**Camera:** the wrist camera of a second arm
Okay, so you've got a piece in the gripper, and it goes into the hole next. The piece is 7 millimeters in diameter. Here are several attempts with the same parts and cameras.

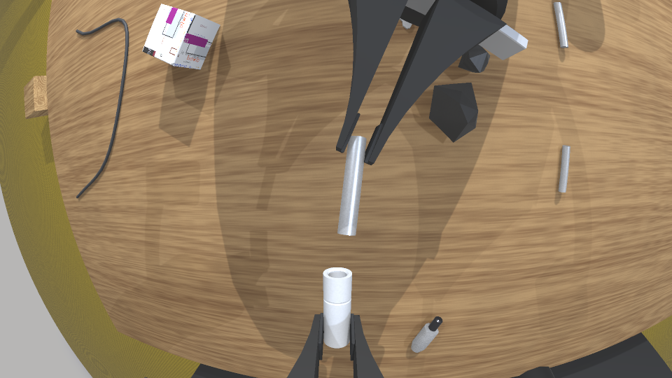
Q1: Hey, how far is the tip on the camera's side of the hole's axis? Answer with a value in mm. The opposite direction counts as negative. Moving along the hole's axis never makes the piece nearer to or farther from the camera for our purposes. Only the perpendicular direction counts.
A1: +1.4

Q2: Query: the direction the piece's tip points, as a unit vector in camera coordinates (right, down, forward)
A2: [-0.12, 0.99, -0.05]

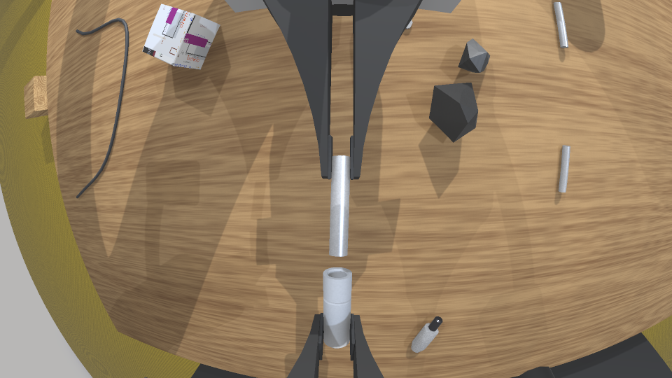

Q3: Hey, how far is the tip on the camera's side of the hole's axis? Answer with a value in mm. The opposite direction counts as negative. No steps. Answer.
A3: +3.4

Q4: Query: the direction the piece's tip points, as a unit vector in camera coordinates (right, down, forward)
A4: [-0.03, 1.00, -0.04]

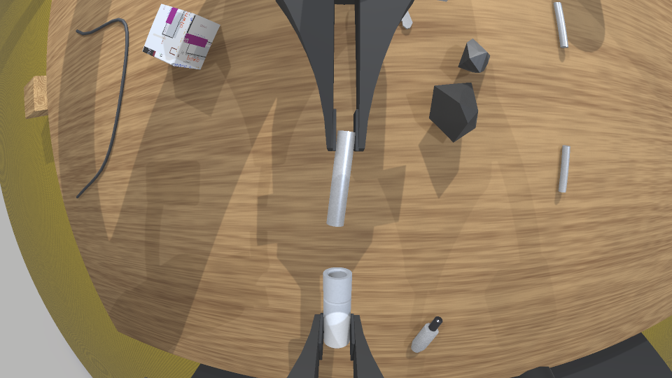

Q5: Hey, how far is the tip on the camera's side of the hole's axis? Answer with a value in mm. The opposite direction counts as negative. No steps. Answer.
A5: -6.1

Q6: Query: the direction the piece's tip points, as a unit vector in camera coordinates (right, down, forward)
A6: [-0.12, 0.98, 0.15]

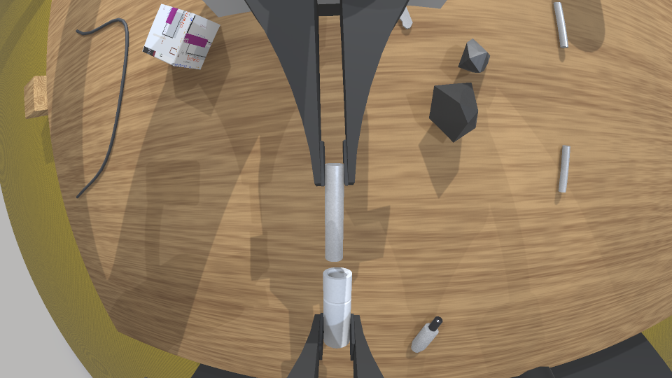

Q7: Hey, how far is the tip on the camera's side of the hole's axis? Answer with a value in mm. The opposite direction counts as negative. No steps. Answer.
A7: -0.7

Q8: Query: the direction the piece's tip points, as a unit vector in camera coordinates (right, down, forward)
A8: [-0.01, 0.97, 0.24]

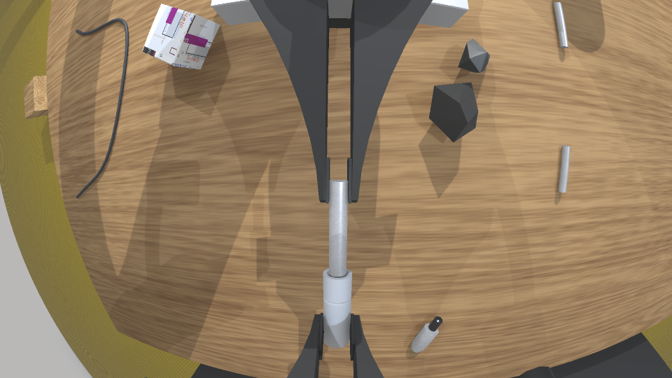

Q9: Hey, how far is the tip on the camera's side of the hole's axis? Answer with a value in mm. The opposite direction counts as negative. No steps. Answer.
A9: 0.0

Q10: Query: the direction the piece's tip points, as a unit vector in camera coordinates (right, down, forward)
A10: [-0.01, 0.99, 0.14]

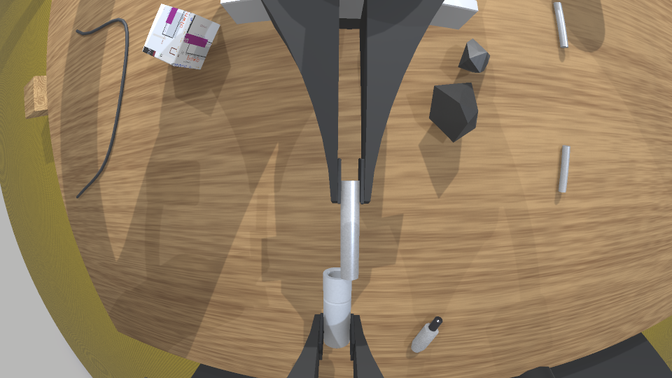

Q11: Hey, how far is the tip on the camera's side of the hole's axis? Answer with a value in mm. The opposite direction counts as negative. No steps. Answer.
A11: +4.4

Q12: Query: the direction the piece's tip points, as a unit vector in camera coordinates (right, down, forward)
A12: [0.00, 1.00, 0.05]

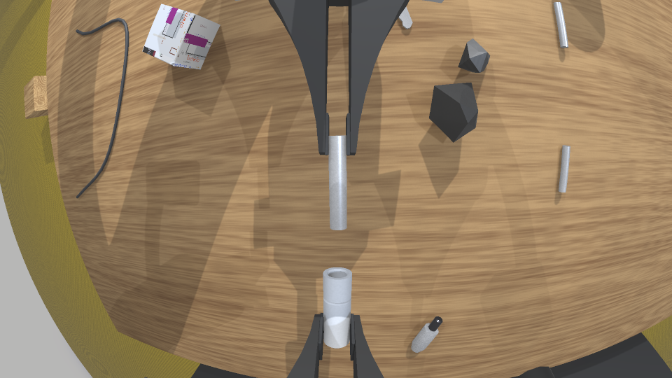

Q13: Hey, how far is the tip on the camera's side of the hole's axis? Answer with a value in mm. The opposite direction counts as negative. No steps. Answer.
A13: -7.7

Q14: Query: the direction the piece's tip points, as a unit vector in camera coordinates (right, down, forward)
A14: [0.01, 0.98, 0.20]

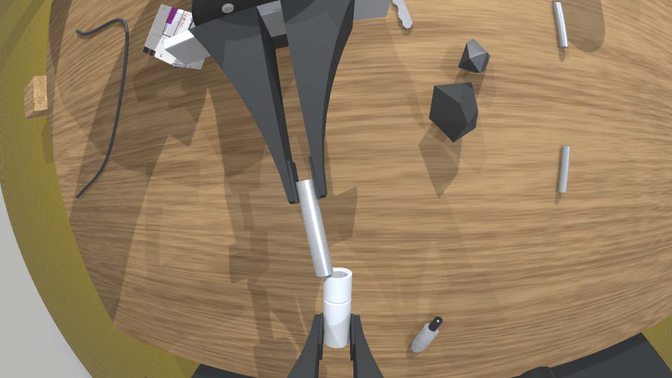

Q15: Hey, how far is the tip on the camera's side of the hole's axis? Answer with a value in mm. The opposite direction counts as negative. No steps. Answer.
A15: +2.4

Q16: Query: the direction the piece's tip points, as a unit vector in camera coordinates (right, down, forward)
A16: [0.20, 0.98, 0.03]
